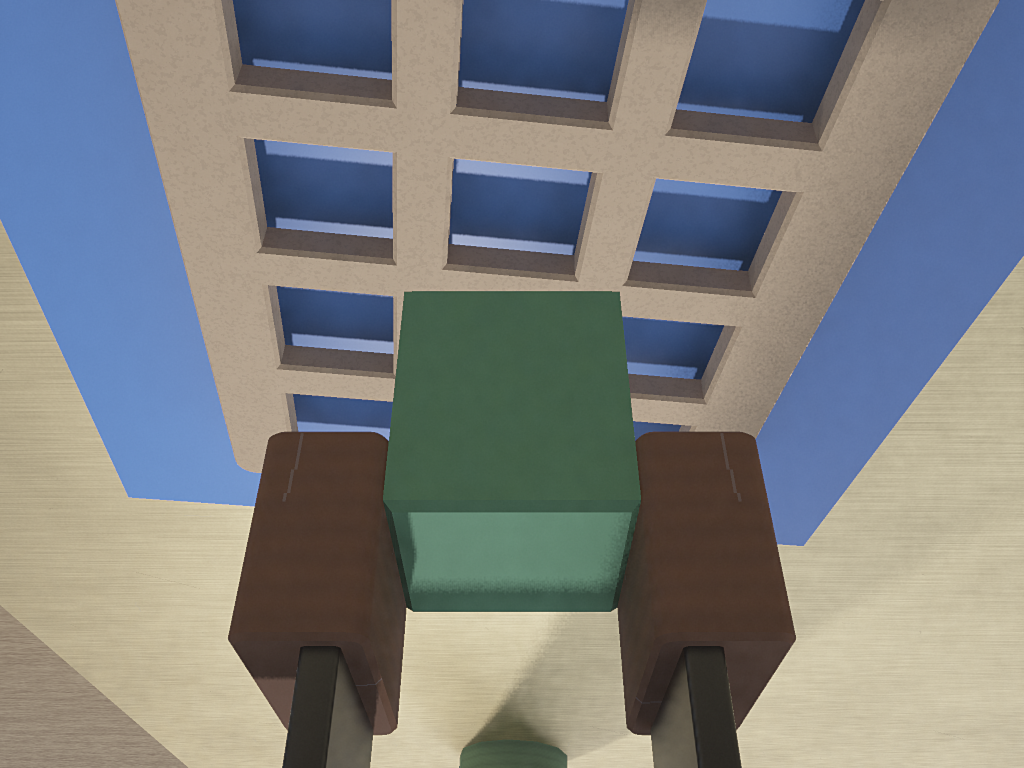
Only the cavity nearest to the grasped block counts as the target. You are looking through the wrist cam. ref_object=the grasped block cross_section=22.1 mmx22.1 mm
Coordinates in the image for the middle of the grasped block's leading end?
(511, 354)
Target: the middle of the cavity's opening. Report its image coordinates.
(542, 47)
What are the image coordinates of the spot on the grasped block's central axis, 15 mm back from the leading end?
(511, 467)
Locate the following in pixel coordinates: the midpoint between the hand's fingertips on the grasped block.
(511, 499)
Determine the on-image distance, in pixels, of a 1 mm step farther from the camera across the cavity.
6.5
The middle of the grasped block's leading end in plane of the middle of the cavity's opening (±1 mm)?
No
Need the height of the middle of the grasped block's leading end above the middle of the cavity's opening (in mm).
49.9
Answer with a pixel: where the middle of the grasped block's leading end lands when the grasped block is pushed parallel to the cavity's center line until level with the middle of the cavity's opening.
(520, 95)
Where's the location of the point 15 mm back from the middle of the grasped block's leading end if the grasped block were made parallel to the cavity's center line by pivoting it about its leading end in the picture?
(508, 467)
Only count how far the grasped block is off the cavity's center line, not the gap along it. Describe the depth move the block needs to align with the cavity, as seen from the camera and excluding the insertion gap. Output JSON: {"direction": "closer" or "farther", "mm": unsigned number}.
{"direction": "closer", "mm": 7.8}
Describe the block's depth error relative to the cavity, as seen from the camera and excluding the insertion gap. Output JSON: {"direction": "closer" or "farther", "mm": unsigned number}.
{"direction": "farther", "mm": 7.8}
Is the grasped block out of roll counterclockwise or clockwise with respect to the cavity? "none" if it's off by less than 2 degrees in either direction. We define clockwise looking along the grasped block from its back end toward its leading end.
Counterclockwise
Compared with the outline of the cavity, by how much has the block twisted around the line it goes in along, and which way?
Anticlockwise, 6°.
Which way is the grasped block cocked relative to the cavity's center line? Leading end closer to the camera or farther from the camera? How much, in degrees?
0 degrees
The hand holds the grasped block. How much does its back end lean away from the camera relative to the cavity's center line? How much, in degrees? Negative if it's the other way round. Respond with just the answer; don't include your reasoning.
0
